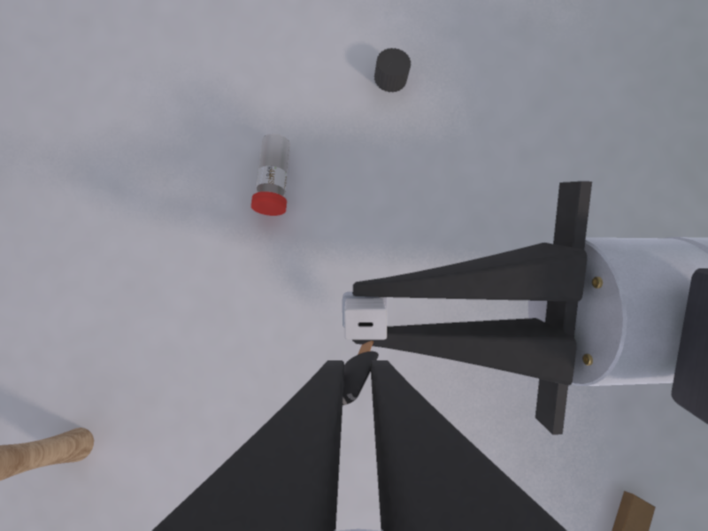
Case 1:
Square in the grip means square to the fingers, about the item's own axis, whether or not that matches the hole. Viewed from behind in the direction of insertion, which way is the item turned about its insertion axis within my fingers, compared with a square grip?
Anticlockwise
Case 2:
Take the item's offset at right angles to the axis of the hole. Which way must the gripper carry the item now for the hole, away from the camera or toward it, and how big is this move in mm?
Toward the camera, 3.8 mm.
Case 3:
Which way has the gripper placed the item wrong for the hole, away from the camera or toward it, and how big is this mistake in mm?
Away from the camera, 3.8 mm.
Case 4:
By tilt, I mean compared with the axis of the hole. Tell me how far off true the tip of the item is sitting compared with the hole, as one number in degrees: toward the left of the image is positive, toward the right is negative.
-9°
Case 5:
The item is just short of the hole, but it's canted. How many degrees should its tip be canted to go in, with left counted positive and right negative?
+9°
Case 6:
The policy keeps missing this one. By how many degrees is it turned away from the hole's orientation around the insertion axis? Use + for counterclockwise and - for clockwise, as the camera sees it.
29°
